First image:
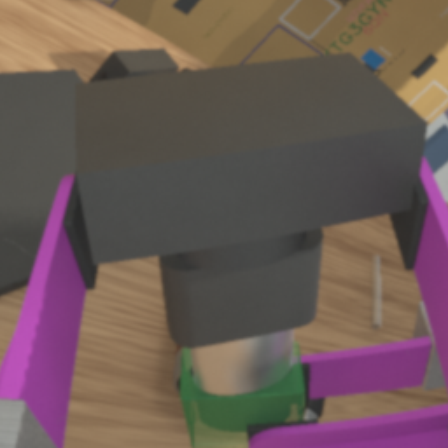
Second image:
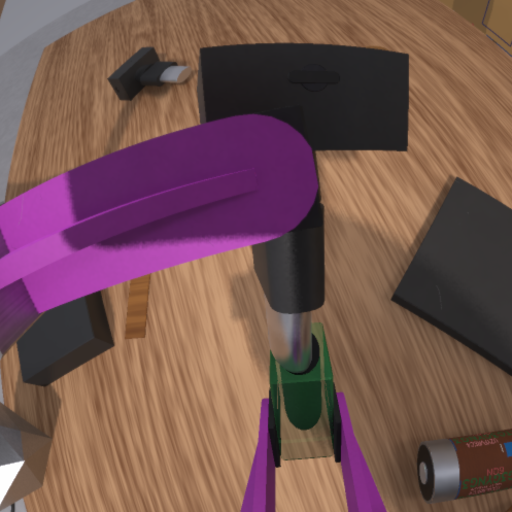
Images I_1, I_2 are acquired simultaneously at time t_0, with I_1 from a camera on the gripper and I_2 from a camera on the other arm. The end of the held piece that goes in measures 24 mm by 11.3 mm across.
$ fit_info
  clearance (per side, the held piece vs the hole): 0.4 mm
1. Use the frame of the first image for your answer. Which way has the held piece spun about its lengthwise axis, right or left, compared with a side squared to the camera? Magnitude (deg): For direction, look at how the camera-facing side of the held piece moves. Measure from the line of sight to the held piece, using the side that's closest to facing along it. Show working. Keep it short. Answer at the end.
Across its tip, its midline runs from [198, 384] to [287, 366]
Square to the camera, that would run from [197, 375] to [290, 374]
So it's rolled about 14° right
Answer: 14 degrees right
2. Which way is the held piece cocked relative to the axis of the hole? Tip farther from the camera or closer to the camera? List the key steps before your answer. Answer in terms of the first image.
If it were straight, the held piece would be seen about 36° from end-on
It's seen about 38° from end-on
Its rear end leans 38 - 36 = 2° farther from the camera, so its tip points closer to the camera
Answer: Closer
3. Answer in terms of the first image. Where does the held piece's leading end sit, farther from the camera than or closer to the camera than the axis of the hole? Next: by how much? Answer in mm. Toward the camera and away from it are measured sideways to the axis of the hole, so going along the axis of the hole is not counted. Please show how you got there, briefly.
The first image: tip at [243, 375], hole at [241, 369]
The second image: tip at [289, 348], hole at [298, 348]
Let g be the gap along the axis, d the offset away from the first image's camera, and s the offset to the right in the first image
s ≈ 0.5 mm
In the first image it looks -1.7 mm out along the axis: 0.59 g + 0.8 d = -1.7
In the second image it looks 0.3 mm out along the axis: 0.83 g + 0.02 d - 0.56 s = 0.3
Solving: g = 0.8 mm, d = -2.7 mm
Answer: 2.7 mm closer
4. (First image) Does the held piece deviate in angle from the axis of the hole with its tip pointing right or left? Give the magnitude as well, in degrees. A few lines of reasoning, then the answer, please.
Tip at [243, 375]
50 mm back along its center line: [240, 214]
If it were straight, that would be at [230, 219]
The difference has a component of 10.6 px right
At about 5.32 px/mm, that's 10.6 / 5.32 = 2.0 mm
Its rear end leans asin(2.0 / 50) = 2° that way, so its tip points left
Answer: 2 degrees left
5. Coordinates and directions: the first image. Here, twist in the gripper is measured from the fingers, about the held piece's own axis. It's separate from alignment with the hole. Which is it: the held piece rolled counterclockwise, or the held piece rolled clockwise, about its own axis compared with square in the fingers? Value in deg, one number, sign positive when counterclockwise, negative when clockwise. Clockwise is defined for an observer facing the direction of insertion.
13
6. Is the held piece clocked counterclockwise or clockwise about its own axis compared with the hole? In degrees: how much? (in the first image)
13 degrees counterclockwise
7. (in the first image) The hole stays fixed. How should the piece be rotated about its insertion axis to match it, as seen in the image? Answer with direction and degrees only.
clockwise 13 degrees
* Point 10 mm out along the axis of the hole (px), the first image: [238, 344]
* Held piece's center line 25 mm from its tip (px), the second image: [285, 268]
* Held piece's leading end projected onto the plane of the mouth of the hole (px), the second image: [290, 350]
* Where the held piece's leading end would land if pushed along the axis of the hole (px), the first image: [243, 377]
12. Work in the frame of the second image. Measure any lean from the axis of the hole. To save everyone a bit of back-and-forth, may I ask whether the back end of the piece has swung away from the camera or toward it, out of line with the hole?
Toward
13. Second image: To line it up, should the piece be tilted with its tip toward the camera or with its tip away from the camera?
Tilt it 2° with its tip toward the camera.
